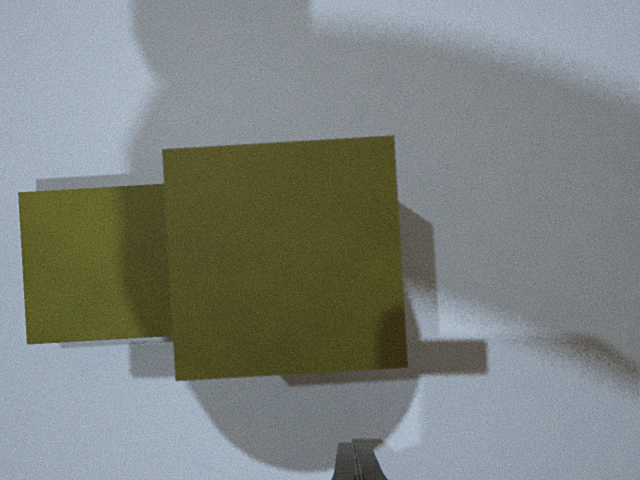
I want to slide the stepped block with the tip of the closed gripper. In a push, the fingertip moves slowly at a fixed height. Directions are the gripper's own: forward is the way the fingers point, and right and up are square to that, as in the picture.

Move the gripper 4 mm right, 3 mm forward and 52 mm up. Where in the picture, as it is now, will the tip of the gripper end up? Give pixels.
(364, 299)

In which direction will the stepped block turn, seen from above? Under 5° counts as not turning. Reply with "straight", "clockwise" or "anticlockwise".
anticlockwise

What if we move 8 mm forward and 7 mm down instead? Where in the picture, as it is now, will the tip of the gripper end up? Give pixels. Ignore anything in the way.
(352, 468)

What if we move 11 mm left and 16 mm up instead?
(318, 415)
